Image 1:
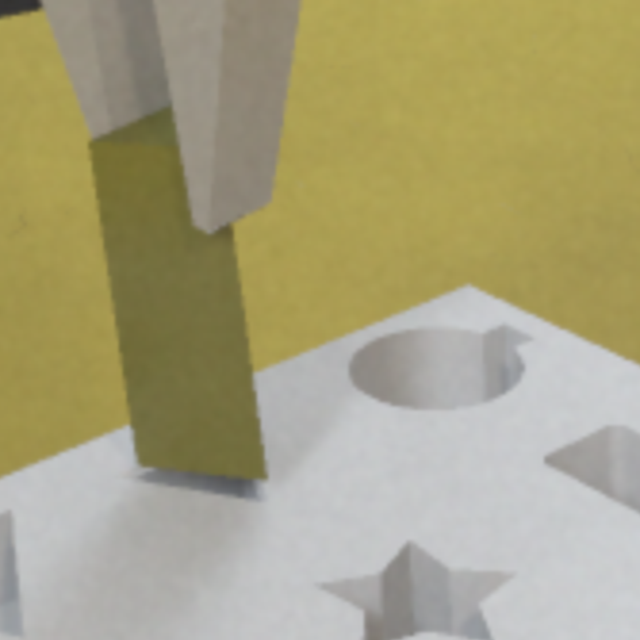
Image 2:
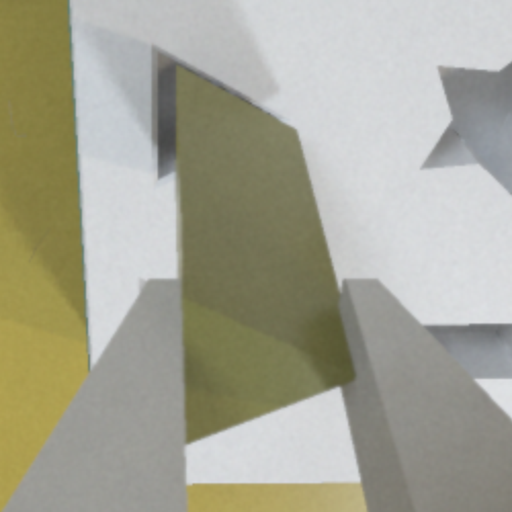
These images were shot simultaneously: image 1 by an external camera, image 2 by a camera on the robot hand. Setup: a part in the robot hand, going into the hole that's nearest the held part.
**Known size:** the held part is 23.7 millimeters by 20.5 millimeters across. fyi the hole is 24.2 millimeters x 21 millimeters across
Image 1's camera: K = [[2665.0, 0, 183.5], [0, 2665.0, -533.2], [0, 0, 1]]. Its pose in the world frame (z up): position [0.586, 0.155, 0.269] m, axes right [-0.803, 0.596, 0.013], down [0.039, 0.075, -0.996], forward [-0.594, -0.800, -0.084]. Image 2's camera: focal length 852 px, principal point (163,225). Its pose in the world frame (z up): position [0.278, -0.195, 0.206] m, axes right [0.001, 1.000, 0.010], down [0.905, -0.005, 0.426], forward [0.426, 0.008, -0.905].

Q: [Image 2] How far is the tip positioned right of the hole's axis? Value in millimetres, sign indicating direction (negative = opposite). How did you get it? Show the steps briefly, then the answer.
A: Tip at (216,129), hole at (198,120)
Gap along the axis ≈ 3.9 mm
Pushed straight in, it lands at (214,120)
Its miss has a component of 16.8 px right
Scale that way ≈ 5.8 px/mm
Offset = 16.8 / 5.8 = 2.9 mm
Answer: +2.9
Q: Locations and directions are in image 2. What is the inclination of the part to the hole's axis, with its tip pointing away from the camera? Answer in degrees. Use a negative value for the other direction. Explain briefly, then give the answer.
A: If it were straight, the part would be seen about 24° from end-on
It's seen about 29° from end-on
Its tail end leans 29 - 24 = 5° away from the camera, so its tip points towards the camera
Answer: -5
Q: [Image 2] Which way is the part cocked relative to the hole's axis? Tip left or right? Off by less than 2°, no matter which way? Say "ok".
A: ok
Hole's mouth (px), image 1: (208,466)
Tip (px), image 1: (217,450)
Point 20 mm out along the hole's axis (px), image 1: (201,353)
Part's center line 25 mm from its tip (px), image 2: (225,213)
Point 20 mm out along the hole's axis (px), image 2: (203,172)
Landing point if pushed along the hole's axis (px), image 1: (218,472)
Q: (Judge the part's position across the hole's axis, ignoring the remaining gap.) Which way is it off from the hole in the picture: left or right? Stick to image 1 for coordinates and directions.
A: Right
